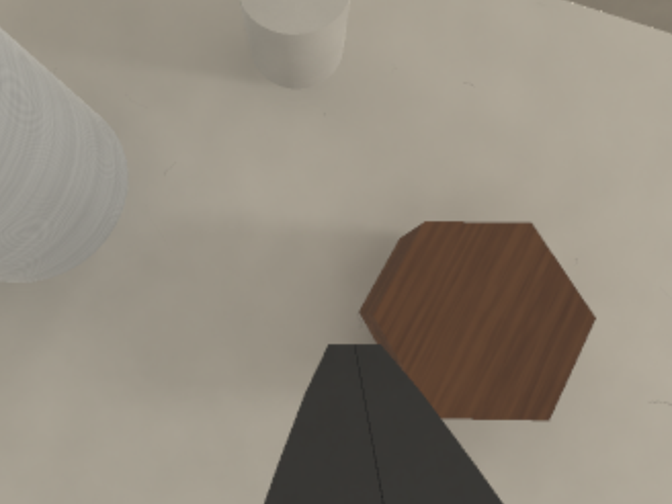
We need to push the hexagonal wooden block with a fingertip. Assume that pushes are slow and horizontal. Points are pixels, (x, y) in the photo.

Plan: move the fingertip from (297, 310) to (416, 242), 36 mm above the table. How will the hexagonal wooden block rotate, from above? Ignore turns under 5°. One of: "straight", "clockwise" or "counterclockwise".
clockwise
